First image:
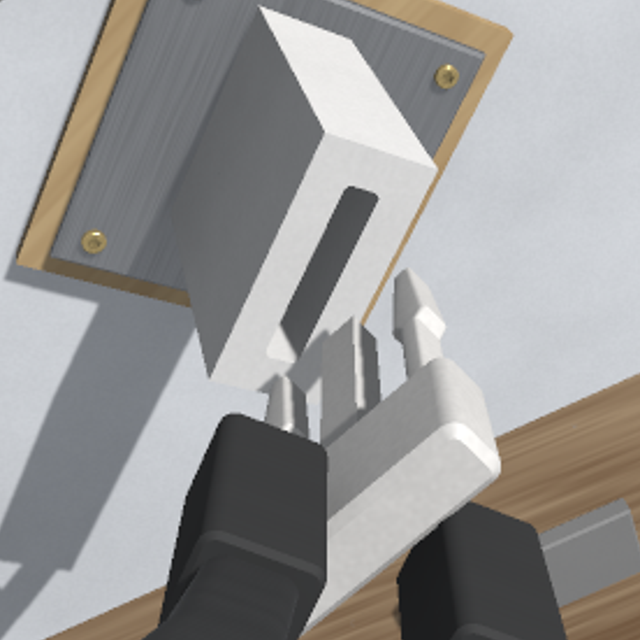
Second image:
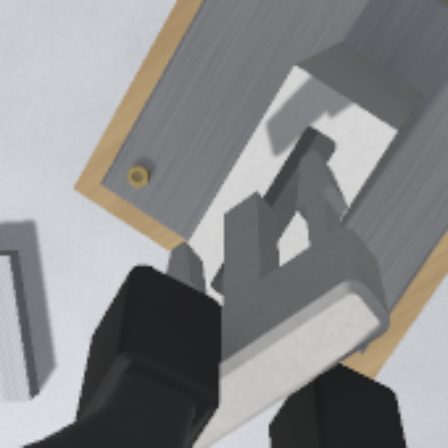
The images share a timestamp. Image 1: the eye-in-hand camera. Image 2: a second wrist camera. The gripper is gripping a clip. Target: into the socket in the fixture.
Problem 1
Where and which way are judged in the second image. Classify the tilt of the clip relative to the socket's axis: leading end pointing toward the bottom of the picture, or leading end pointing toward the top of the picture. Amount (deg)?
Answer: up, 12°
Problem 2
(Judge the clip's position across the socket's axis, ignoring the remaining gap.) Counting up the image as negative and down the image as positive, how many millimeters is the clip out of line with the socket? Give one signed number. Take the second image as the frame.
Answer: -3 mm
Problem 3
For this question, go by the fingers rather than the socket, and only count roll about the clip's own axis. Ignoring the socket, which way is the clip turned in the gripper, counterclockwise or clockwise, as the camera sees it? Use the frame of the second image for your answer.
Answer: It's turned clockwise in the gripper.
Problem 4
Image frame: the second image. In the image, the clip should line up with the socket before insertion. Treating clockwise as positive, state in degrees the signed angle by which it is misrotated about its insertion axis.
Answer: +23°
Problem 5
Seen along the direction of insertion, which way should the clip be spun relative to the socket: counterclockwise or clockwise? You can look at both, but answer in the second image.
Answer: It should be spun counterclockwise.
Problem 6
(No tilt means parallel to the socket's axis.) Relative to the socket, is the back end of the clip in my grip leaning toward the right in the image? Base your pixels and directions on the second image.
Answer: Yes
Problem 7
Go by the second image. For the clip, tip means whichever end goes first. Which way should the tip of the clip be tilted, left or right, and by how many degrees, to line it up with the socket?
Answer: Right, 12 degrees
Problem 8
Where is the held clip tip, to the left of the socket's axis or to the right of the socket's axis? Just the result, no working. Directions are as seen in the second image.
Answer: left
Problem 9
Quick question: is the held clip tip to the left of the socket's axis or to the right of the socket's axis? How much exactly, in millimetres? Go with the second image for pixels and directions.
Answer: left, 1 mm
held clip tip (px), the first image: (349, 338)
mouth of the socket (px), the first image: (320, 277)
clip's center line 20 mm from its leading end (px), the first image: (351, 416)
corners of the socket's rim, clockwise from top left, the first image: (346, 184), (381, 194), (296, 364), (263, 356)
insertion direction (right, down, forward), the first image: [-0.25, -0.48, 0.84]
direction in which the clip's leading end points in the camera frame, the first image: [-0.02, -0.33, 0.95]
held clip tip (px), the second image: (250, 212)
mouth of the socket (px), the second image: (272, 217)
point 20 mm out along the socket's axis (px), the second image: (242, 247)
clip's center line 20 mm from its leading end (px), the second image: (251, 279)
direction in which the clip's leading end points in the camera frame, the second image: [0.00, -0.49, 0.87]
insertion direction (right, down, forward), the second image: [0.21, -0.29, 0.93]
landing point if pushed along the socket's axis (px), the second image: (265, 198)
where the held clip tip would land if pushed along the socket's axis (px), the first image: (329, 292)
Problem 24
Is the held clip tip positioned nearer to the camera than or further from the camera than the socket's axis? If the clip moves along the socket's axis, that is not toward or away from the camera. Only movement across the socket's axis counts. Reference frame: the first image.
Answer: further
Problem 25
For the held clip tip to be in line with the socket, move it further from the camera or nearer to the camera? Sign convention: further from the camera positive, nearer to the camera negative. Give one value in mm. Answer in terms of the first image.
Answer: -3
